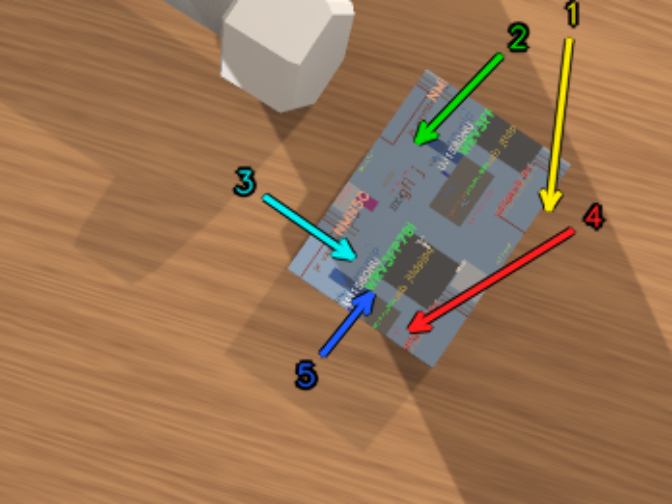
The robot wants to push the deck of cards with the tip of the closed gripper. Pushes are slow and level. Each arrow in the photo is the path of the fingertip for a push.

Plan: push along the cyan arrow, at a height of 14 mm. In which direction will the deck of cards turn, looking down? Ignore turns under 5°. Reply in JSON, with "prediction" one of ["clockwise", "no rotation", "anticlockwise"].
{"prediction": "anticlockwise"}
